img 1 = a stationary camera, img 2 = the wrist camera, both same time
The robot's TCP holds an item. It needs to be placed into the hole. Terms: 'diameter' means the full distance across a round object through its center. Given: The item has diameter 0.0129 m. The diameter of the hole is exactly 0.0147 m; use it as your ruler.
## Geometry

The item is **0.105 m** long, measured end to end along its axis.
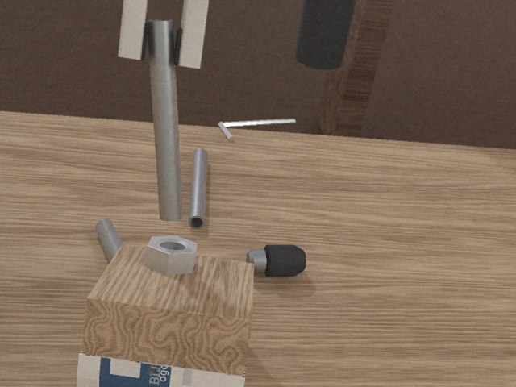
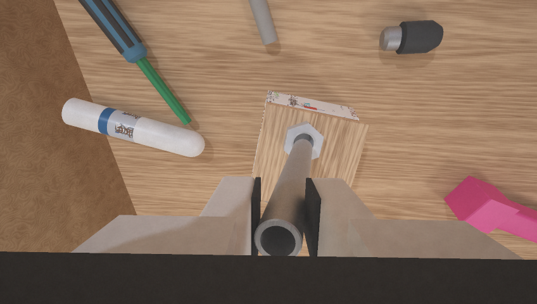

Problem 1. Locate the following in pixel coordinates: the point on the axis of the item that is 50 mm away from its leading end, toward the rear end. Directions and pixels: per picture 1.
[166, 128]

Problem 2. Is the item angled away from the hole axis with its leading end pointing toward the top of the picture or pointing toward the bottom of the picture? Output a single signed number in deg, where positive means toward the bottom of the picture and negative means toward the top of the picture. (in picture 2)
0

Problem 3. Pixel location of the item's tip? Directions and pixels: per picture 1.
[171, 217]

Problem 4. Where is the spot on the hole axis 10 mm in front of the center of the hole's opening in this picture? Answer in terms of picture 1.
[175, 227]

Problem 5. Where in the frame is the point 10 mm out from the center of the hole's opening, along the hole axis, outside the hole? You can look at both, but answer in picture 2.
[305, 146]

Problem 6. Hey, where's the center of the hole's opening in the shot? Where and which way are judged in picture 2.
[303, 143]

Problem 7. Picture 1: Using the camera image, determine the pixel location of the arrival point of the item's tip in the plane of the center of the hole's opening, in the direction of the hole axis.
[168, 243]

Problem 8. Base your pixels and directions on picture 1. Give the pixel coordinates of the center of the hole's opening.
[172, 244]

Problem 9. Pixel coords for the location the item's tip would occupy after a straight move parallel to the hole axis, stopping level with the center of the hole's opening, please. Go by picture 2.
[300, 143]

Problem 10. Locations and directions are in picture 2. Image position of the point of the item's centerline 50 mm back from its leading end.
[295, 173]

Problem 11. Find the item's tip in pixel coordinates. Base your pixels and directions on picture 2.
[302, 148]

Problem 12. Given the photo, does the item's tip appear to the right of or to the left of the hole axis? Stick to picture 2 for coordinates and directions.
Left

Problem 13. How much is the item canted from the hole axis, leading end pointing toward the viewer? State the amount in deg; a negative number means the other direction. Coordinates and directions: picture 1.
-1
